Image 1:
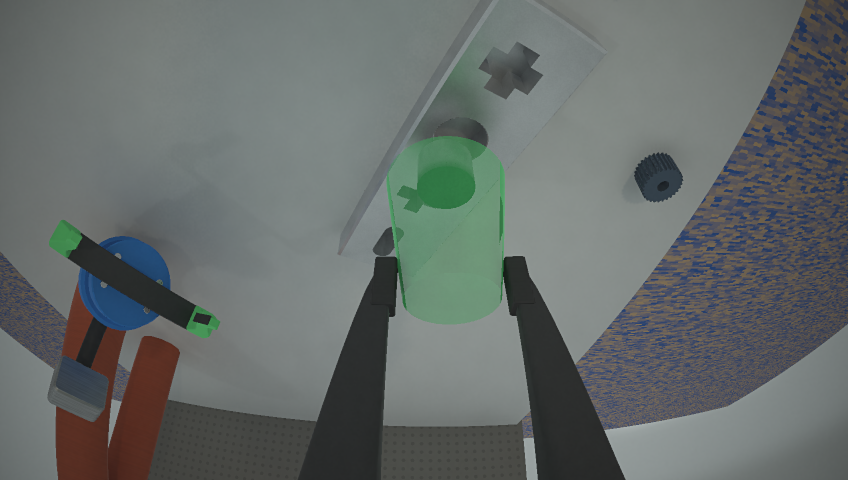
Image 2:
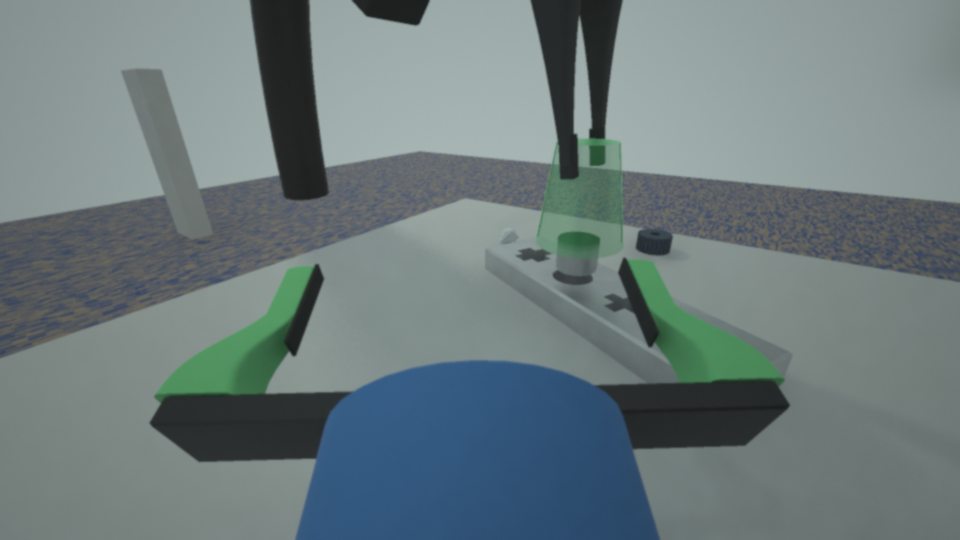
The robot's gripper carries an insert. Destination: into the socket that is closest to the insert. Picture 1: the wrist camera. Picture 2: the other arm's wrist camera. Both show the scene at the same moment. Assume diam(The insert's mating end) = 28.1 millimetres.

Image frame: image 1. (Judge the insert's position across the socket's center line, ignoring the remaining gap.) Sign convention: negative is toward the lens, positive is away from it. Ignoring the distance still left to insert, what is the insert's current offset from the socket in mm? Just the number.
3.5
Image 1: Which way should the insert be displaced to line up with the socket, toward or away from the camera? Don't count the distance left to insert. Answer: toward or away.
toward
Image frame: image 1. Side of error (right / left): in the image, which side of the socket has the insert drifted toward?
Left
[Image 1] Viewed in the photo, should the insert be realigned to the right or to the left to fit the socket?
Right
